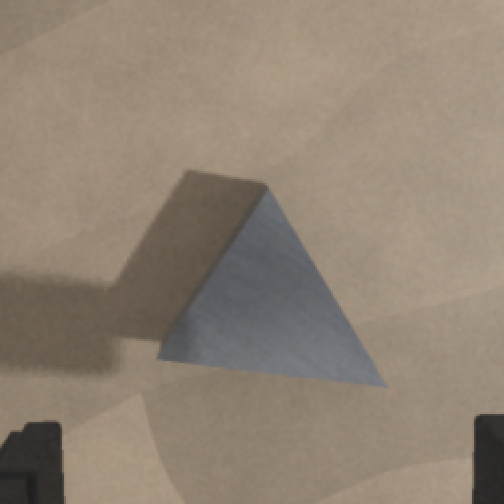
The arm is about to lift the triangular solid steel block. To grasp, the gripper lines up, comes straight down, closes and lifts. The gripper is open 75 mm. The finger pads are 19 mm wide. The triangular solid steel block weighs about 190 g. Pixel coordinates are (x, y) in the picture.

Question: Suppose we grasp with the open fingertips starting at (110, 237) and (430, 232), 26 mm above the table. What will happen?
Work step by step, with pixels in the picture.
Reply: Way in: clear.
Between the pads: nothing. They close 8 mm short of it.
Answer: The fingers miss it, and close on air.
